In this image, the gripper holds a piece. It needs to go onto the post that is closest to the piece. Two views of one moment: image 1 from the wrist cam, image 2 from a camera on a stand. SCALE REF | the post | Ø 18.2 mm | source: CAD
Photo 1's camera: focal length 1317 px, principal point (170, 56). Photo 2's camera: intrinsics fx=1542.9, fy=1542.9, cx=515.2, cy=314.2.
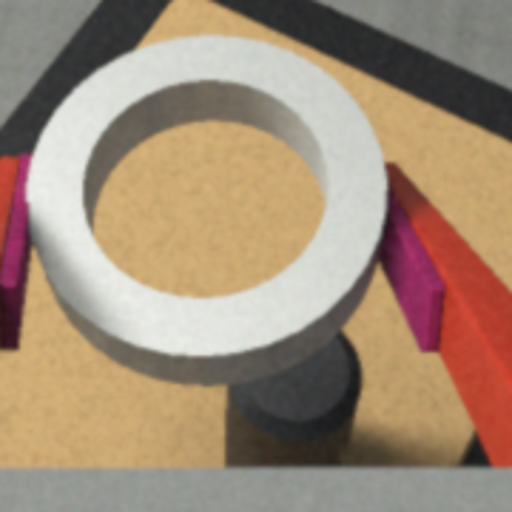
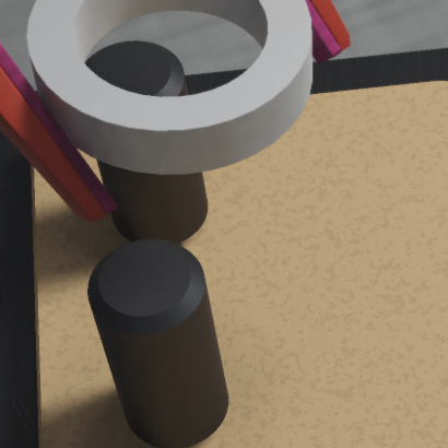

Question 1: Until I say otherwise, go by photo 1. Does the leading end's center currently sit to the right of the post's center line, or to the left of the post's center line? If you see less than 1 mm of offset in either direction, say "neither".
Left
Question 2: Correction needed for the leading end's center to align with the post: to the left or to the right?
Right
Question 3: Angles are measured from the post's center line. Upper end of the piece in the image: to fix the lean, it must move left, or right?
right
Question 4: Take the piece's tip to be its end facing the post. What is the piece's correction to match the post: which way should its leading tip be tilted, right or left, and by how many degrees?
Left, 4 degrees
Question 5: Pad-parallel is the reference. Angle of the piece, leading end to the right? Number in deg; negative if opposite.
8
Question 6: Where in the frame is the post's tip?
(295, 368)
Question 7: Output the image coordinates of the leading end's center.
(209, 221)
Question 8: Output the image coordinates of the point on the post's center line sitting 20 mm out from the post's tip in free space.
(304, 306)
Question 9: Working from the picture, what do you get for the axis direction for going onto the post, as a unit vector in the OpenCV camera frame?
[0.02, 0.56, 0.83]
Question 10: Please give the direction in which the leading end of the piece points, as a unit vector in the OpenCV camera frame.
[0.09, 0.56, 0.83]
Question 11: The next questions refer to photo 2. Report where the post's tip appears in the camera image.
(144, 278)
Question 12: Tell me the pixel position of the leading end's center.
(176, 74)
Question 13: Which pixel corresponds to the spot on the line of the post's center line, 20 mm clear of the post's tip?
(124, 199)
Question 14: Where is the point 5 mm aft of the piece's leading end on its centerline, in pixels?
(173, 47)
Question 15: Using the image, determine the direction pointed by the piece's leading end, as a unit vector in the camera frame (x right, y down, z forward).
[-0.10, 0.59, 0.80]
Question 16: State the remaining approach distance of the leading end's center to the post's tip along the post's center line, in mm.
40 mm
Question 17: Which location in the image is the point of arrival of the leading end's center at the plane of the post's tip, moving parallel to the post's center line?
(209, 245)
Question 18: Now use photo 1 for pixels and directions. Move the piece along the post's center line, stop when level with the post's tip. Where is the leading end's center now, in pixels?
(209, 359)
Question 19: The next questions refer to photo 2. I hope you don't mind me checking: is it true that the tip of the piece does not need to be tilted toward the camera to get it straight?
Yes
